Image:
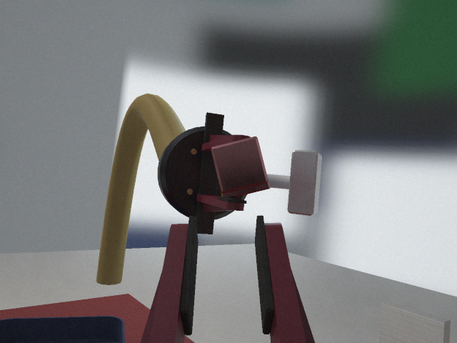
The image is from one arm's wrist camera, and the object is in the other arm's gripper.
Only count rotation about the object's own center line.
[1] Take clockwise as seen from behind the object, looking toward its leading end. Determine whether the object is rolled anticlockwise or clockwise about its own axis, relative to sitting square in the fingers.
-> Clockwise
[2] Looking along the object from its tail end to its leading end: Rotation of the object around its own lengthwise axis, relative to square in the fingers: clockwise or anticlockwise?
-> Clockwise
